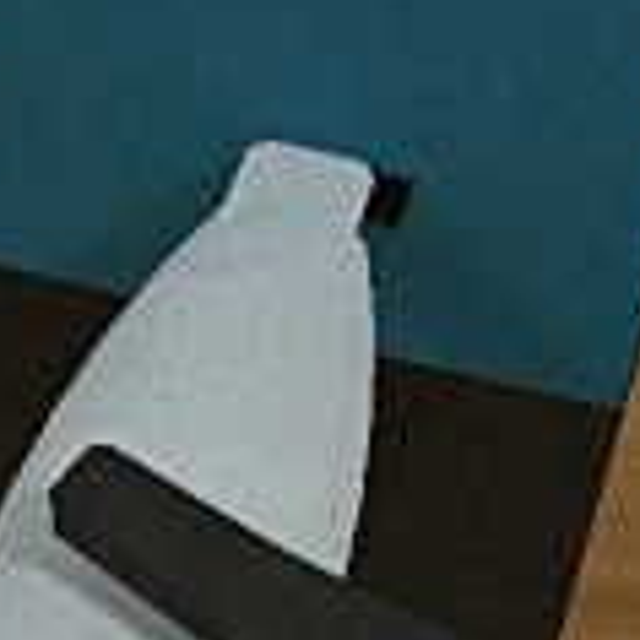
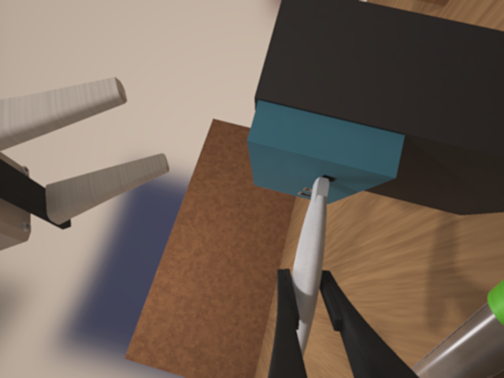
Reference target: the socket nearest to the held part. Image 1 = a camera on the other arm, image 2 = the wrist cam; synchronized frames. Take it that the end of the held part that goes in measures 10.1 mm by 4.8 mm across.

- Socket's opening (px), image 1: (346, 193)
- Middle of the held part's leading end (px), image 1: (314, 168)
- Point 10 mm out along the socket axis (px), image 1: (316, 272)
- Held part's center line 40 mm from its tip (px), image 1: (164, 562)
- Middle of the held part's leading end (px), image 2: (322, 179)
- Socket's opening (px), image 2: (328, 178)
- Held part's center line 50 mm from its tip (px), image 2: (302, 300)
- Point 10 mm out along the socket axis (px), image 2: (322, 202)
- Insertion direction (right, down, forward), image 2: [0.26, -0.96, 0.12]
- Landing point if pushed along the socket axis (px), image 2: (322, 178)
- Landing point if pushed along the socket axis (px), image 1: (315, 166)

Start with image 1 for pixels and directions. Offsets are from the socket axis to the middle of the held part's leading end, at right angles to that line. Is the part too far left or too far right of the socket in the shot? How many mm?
Left, 3.0 mm

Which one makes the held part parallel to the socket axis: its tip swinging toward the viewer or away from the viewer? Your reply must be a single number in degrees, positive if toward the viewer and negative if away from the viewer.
-4

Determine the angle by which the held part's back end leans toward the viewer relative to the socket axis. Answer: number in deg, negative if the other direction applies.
-4

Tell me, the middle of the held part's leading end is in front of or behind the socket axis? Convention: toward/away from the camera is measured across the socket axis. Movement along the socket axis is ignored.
In front

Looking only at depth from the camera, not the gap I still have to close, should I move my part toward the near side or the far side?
Toward the far side.

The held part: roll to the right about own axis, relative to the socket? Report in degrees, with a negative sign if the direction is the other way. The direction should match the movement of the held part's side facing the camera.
1

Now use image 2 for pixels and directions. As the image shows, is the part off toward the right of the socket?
No

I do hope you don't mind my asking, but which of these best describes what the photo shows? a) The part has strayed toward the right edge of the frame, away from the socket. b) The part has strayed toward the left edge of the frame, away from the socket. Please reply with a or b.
b
